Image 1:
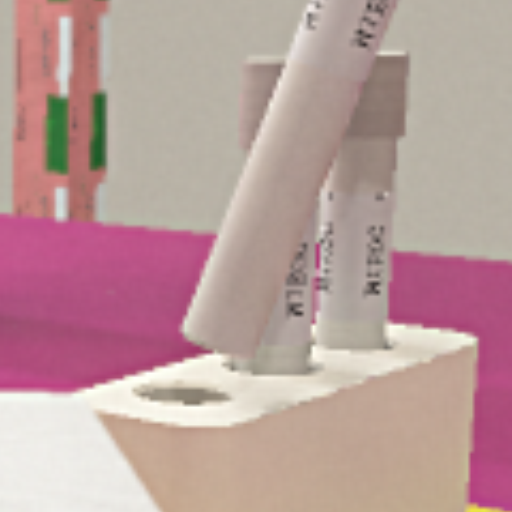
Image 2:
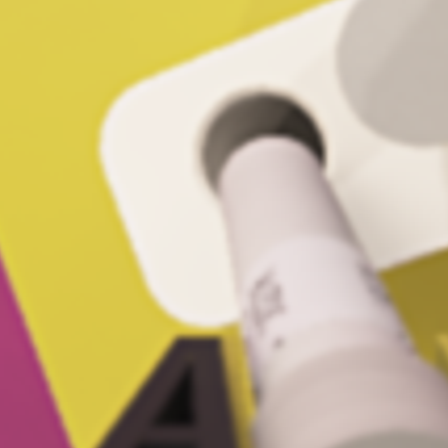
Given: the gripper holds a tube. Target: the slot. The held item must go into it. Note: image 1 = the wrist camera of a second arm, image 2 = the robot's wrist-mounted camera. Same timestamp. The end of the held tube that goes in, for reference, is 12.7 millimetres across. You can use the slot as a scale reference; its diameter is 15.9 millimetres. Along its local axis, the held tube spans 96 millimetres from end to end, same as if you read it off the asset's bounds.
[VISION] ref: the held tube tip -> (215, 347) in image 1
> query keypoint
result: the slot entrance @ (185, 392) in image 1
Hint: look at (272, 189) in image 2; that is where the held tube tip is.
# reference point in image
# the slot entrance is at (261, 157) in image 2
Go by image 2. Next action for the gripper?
Tilt the tube's rear end 16.7° to the left and 9.3° toward the top of the picture, pivoting on its leading end. Shift the tube 3 mm to the left and 3 mm toward the top of the picture. Then push it straight in.
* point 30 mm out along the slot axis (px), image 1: (192, 212)
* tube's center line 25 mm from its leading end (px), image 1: (272, 204)
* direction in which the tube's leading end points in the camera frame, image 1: [-0.32, 0.92, 0.24]
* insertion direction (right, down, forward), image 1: [0.01, 0.97, 0.23]
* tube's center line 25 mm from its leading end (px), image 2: (290, 242)
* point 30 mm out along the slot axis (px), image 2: (196, 166)
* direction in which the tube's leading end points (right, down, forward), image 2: [0.00, -0.29, 0.96]
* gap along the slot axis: 8 mm
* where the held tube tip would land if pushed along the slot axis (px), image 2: (286, 185)
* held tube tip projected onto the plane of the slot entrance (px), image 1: (214, 394)
